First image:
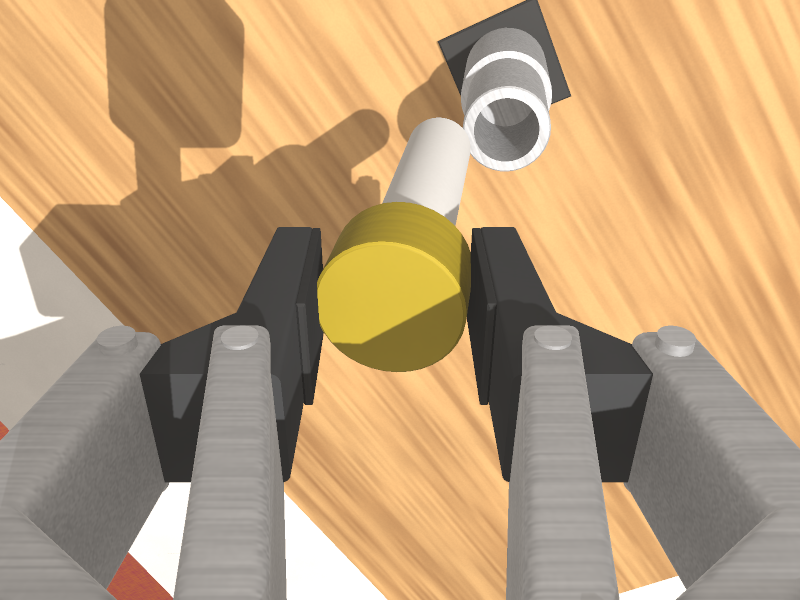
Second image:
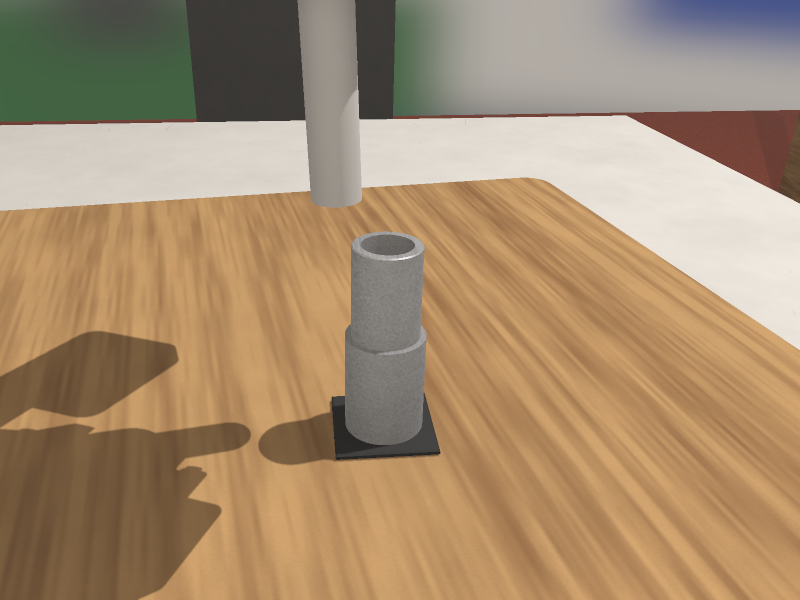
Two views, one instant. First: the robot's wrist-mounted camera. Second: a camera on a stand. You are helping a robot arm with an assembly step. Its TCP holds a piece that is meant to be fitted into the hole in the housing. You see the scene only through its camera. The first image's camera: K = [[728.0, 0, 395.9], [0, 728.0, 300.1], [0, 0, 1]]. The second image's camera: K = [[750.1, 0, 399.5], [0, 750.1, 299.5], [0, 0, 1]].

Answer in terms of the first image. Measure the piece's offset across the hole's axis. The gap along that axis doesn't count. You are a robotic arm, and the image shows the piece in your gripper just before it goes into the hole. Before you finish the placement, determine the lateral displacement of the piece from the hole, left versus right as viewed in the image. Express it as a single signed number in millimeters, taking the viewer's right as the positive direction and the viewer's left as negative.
-16.3 mm
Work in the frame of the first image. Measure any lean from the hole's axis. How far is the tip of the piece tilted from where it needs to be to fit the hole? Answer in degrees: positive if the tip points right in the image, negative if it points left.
+1.8°
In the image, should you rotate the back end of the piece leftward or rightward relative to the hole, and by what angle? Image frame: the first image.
Rightward, 1.8°
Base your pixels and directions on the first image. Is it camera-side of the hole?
No.
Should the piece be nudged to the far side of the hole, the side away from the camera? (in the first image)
No
